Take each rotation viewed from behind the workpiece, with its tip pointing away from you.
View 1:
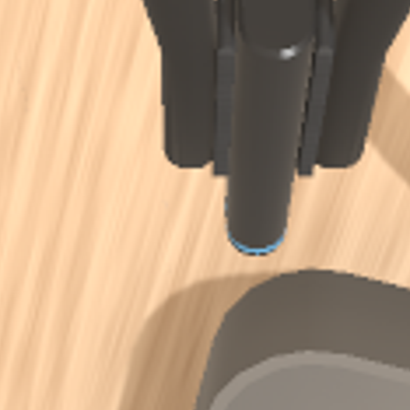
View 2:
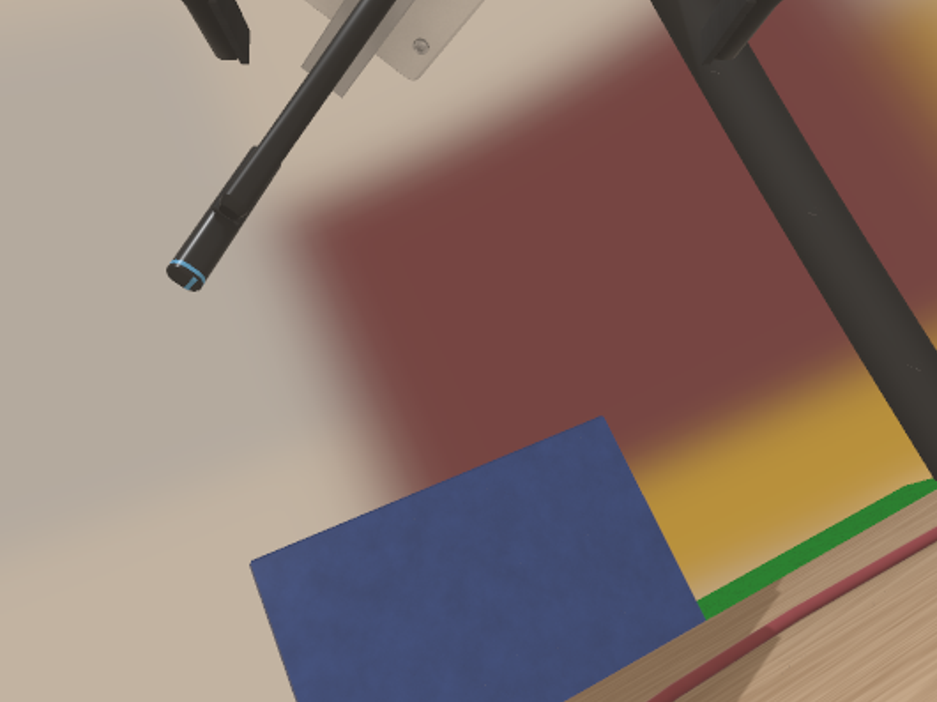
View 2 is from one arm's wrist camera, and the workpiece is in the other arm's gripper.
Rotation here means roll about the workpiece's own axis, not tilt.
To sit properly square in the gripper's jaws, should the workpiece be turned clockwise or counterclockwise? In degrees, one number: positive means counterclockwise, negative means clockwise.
-3
